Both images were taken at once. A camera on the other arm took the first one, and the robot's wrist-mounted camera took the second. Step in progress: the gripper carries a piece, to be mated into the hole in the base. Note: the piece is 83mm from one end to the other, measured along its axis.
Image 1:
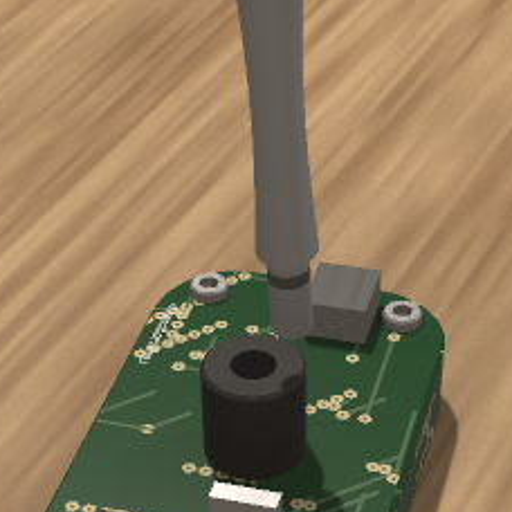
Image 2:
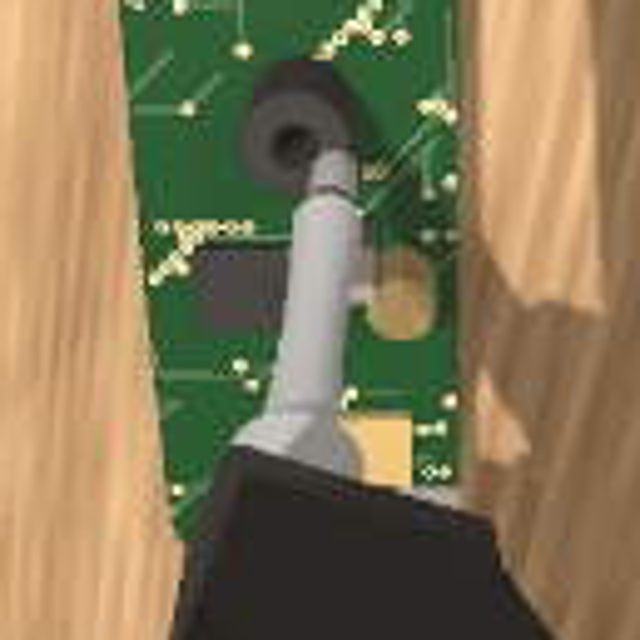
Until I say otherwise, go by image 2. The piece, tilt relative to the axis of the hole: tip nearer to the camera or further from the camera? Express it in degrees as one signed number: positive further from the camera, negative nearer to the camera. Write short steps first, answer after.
If it were straight, the piece would be seen about 24° from end-on
It's seen about 29° from end-on
Its tail end leans 29 - 24 = 5° further from the camera, so its tip points nearer to the camera
Answer: -5

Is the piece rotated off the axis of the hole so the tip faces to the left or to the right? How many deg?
Right, 1°

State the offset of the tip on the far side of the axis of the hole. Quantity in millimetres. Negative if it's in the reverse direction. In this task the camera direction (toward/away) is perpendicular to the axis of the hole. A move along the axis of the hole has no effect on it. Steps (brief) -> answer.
Image 2: tip at (335, 169), hole at (295, 148)
Image 1: tip at (292, 326), hole at (253, 364)
Let g be the gap along the axis, d the offset away from image 2's camera, and s the offset to the right in image 2
s ≈ 3.9 mm
In image 2 it looks 1.3 mm out along the axis: 0.4 g + 0.92 d - 0.03 s = 1.3
In image 1 it looks 3.6 mm out along the axis: 0.78 g - 0.56 d - 0.26 s = 3.6
Solving: g = 5.4 mm, d = -0.8 mm
Answer: -0.8
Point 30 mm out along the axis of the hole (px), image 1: (247, 92)
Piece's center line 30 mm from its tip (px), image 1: (273, 55)
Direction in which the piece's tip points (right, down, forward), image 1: [0.10, 0.69, 0.72]
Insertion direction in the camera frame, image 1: [0.04, 0.74, 0.67]
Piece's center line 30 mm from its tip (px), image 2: (307, 376)
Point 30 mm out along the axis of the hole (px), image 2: (269, 310)
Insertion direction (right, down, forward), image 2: [0.03, -0.30, 0.95]
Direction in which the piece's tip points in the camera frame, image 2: [0.05, -0.38, 0.92]
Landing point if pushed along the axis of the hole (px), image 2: (337, 146)
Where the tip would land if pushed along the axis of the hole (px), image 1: (292, 369)

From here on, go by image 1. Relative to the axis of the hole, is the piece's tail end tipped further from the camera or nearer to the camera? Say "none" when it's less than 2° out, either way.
Nearer
